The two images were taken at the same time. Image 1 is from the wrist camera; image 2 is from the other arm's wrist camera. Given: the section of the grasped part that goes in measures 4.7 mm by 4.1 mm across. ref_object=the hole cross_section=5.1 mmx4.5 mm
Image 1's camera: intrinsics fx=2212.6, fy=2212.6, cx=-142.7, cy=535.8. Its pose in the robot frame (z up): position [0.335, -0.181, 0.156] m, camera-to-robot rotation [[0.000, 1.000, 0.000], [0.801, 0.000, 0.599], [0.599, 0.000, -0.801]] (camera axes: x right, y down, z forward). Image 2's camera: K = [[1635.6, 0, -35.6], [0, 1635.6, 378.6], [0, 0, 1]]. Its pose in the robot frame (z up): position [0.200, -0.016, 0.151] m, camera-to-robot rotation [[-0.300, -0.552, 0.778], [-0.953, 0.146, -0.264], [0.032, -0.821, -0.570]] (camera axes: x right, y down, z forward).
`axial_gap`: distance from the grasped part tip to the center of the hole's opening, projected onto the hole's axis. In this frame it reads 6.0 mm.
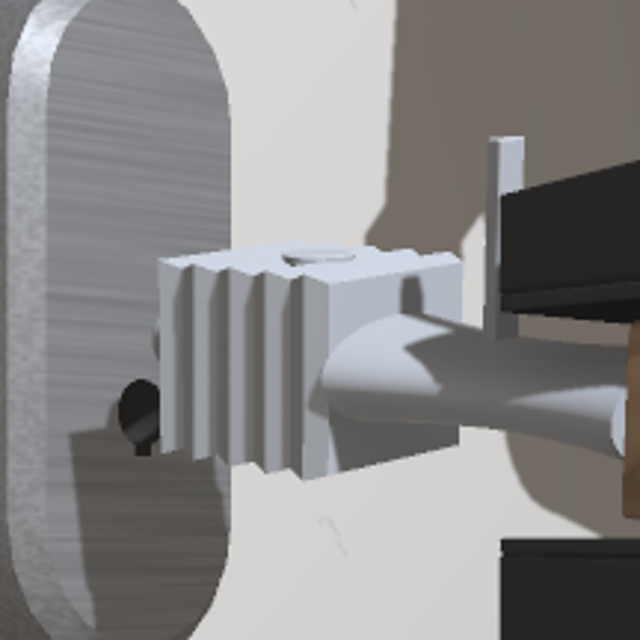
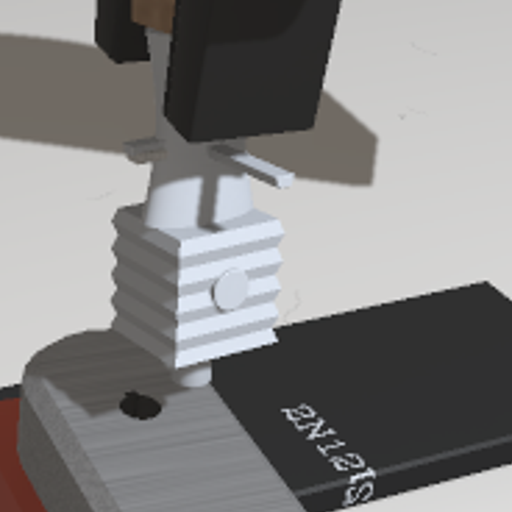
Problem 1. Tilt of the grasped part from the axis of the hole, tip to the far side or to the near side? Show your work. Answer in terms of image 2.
Tip at (190,378)
20 mm back along its center line: (198,191)
If it were straight, that would be at (214,205)
The difference has a component of 14.5 px to the far side
At about 4.93 px/mm, that's 14.5 / 4.93 = 2.9 mm
Its rear end leans asin(2.9 / 20) = 8° that way, so its tip points to the near side
So: near side
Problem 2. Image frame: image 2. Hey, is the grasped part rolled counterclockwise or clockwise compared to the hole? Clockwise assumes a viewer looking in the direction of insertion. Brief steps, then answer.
Across its tip, its midline runs from (174,383) to (207,374)
Matched to the hole, that would run from (172,381) to (208,375)
So it's rolled about 10° counterclockwise
So: counterclockwise
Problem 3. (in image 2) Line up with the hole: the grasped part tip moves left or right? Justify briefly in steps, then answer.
Tip at (190,378), hole at (140,407)
Gap along the axis ≈ 6.0 mm
Pushed straight in, it lands at (184,426)
Its miss has a component of 46.0 px right
Scale that way ≈ 9.64 px/mm
Offset = 46.0 / 9.64 = 4.8 mm
So: left
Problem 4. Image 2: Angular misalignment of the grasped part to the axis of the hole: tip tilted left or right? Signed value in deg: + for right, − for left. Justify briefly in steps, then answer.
Tip at (190,378)
20 mm back along its center line: (198,191)
If it were straight, that would be at (214,205)
The difference has a component of 17.1 px left
At about 10.57 px/mm, that's 17.1 / 10.57 = 1.6 mm
Its rear end leans asin(1.6 / 20) = 5° that way, so its tip points right
So: 5
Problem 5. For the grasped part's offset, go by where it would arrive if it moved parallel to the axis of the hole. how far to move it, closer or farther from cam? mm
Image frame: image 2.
farther, 2.5 mm
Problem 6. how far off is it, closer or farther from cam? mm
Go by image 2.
closer, 2.5 mm
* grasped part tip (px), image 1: (174,336)
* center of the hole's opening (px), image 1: (142,412)
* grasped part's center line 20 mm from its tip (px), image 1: (428,371)
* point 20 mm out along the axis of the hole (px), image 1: (382,397)
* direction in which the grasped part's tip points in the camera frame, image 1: [-0.59, -0.17, 0.79]
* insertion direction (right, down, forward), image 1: [-0.60, 0.00, 0.80]
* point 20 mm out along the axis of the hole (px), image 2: (159,242)
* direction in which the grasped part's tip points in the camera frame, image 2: [0.02, 0.90, 0.43]
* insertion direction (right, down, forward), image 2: [-0.03, 0.82, 0.57]
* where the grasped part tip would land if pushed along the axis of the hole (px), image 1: (108,343)
